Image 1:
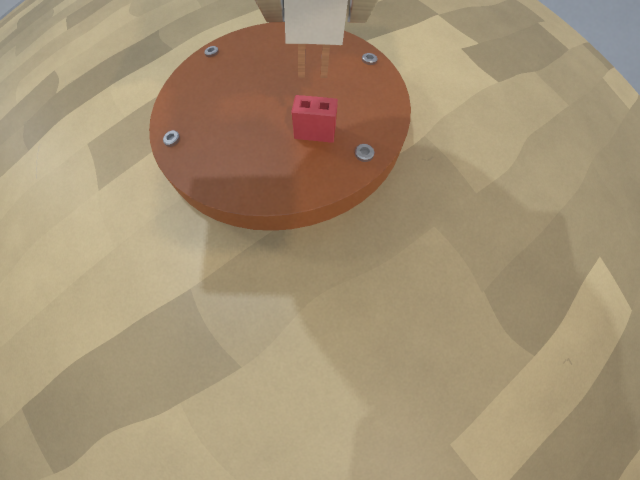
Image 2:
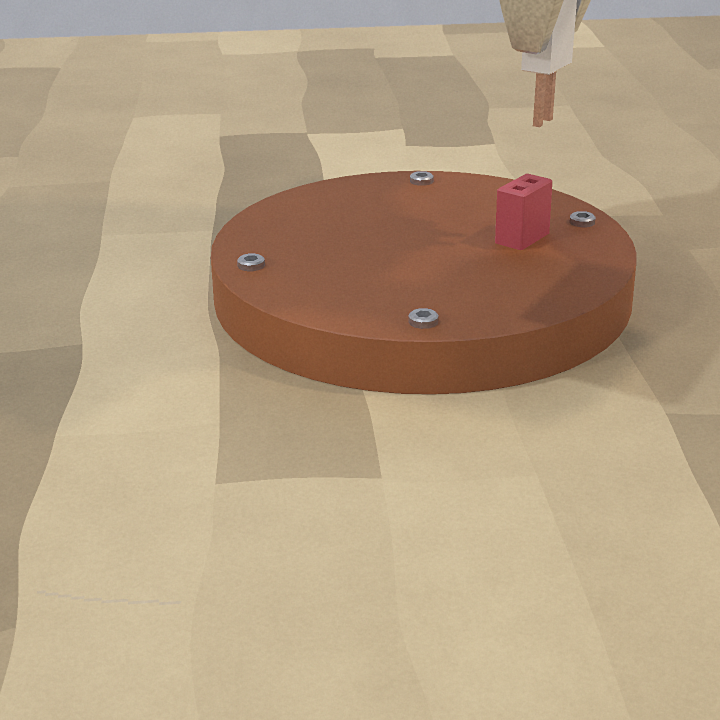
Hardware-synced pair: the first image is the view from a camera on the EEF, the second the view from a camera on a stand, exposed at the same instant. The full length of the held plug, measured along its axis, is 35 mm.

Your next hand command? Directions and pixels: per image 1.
Twist the held plug 7° clockwise, as seen from its rear end. Move the held plug 3.4 mm farther from the camera. Then push it straight in.
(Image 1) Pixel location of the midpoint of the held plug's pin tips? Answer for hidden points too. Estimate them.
[312, 75]
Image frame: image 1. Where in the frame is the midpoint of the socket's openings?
[314, 104]
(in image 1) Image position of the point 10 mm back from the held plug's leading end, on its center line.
[314, 41]
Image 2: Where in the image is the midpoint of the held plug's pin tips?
[542, 122]
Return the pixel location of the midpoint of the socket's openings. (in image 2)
[525, 183]
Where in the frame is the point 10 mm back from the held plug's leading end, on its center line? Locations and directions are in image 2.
[546, 74]
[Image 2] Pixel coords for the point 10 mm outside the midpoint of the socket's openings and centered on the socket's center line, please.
[527, 137]
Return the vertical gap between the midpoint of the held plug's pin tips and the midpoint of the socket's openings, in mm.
13.8
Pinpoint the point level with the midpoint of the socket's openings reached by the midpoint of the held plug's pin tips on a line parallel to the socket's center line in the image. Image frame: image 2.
[539, 187]
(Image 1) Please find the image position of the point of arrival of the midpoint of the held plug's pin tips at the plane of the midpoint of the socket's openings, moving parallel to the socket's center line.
[313, 113]
